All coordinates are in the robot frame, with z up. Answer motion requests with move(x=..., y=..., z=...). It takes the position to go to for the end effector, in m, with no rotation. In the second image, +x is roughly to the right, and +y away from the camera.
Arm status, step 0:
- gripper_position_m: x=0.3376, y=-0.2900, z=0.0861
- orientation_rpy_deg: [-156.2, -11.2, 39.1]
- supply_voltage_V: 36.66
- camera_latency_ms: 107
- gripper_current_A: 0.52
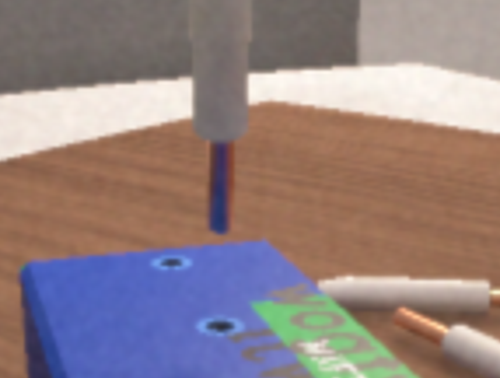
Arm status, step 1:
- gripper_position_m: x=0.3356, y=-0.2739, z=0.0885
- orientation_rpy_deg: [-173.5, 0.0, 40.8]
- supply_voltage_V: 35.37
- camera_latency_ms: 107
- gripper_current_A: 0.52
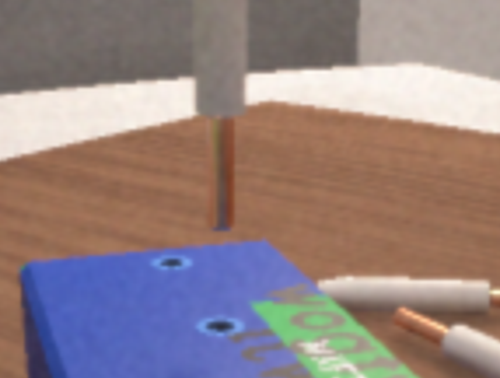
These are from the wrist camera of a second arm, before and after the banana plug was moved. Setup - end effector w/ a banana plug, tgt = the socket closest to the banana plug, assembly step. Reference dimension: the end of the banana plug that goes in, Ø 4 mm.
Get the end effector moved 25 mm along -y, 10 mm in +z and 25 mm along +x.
move(x=0.3606, y=-0.2989, z=0.0985)
